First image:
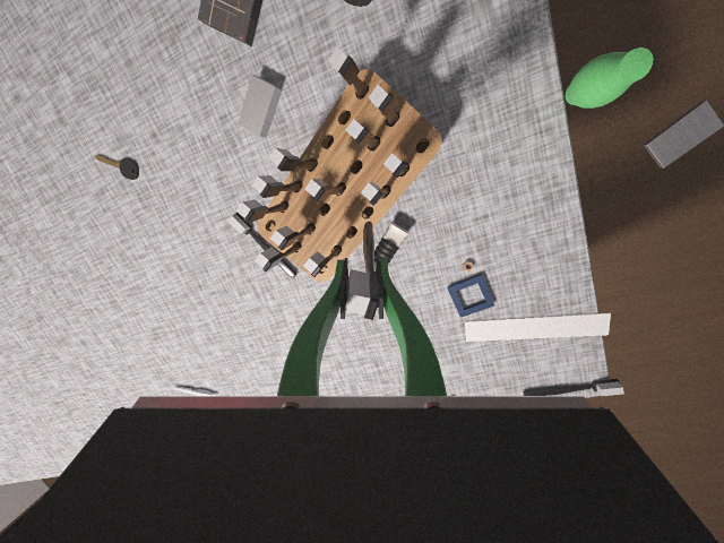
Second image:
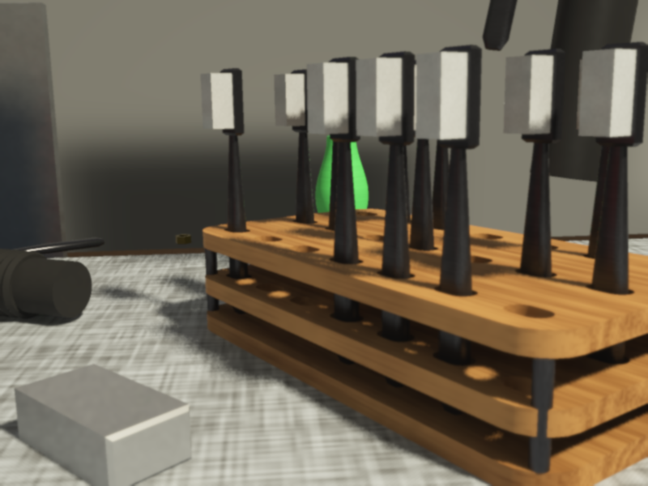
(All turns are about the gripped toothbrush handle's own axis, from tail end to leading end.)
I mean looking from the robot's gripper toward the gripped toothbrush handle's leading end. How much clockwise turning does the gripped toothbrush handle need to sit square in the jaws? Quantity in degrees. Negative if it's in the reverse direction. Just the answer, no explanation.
-15

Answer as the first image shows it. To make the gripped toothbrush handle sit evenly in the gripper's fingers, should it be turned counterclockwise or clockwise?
Counterclockwise

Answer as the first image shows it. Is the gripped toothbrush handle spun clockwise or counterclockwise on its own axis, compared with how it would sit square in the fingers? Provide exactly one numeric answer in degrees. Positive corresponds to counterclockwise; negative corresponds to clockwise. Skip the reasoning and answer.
-15

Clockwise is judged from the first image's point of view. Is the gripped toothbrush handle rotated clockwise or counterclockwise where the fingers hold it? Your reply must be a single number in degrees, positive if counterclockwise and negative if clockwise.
-15
